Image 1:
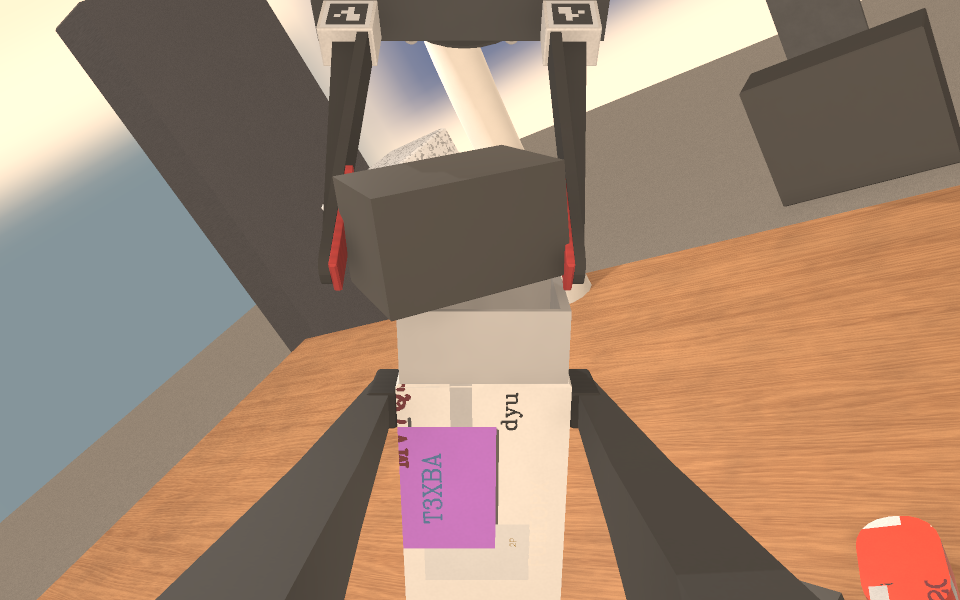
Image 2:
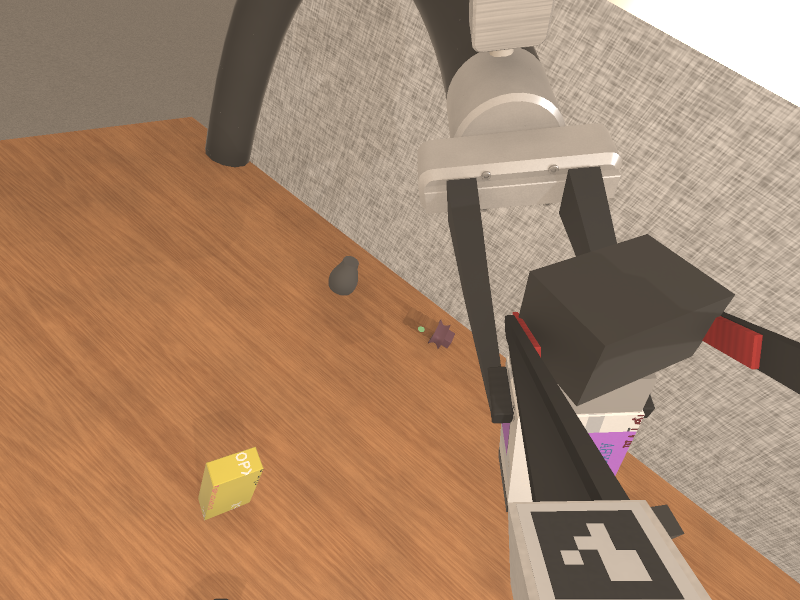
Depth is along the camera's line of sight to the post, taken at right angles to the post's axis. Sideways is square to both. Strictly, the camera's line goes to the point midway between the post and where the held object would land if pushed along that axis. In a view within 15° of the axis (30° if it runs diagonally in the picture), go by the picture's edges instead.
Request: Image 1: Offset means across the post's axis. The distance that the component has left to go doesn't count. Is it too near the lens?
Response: No
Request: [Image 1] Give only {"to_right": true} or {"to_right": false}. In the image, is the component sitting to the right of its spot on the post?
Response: {"to_right": false}
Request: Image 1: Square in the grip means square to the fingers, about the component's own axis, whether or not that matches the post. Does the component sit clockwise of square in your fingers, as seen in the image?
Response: No
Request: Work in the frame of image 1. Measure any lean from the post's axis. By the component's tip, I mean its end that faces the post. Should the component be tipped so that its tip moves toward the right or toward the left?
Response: Its tip should move toward the left.
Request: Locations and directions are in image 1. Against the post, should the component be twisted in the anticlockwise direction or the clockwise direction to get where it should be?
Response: clockwise
